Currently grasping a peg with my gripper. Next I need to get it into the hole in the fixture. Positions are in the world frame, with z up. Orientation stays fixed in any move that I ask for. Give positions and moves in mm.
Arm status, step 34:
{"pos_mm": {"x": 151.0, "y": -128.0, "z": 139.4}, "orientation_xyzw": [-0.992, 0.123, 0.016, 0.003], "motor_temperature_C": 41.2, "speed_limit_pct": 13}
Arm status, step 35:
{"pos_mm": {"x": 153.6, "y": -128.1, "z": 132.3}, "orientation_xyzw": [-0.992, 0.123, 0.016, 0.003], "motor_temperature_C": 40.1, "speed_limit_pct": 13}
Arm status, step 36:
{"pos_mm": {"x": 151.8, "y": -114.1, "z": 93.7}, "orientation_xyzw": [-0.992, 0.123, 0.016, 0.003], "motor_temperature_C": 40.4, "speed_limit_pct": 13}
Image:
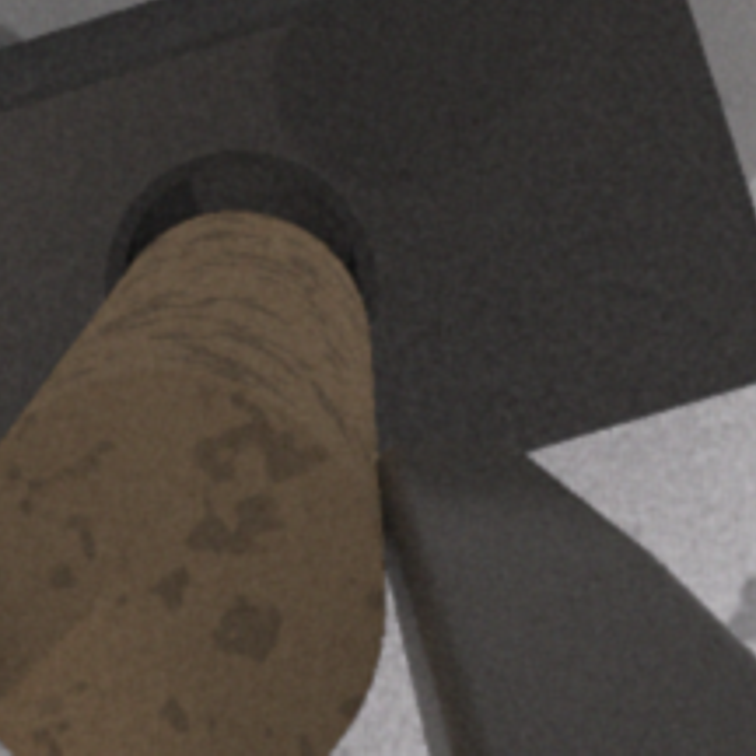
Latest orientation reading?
[-0.992, 0.123, 0.016, 0.003]
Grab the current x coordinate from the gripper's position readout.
151.8
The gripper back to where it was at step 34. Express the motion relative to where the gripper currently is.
{"x": -0.8, "y": -13.9, "z": 45.7}
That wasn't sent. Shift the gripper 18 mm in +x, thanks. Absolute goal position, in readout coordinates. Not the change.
{"x": 169.8, "y": -114.1, "z": 93.7}
